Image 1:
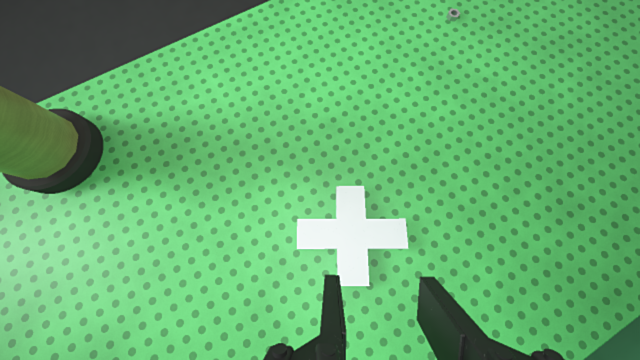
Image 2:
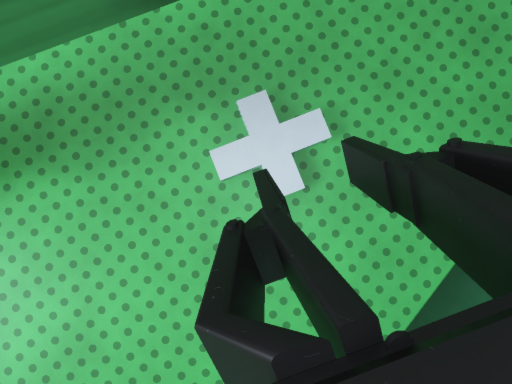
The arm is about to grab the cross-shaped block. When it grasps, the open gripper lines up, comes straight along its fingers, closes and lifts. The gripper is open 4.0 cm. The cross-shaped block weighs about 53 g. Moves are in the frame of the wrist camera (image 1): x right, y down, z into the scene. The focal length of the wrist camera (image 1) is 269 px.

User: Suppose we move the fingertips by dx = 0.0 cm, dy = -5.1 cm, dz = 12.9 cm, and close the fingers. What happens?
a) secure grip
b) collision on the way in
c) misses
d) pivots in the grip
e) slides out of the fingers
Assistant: a

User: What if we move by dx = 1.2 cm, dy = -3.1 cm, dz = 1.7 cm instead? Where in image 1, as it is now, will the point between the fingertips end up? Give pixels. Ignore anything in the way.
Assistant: (392, 231)

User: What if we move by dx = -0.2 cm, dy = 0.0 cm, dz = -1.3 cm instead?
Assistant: (380, 310)

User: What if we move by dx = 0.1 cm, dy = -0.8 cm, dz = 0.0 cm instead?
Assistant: (379, 280)

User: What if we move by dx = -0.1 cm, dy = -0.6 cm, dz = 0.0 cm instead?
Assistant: (377, 285)

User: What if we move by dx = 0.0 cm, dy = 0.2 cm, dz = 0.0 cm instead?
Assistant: (378, 301)

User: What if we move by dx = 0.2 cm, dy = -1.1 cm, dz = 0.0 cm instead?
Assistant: (382, 276)

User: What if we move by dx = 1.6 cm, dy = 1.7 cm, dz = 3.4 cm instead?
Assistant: (391, 300)

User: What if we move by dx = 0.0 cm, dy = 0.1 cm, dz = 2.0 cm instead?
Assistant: (370, 284)
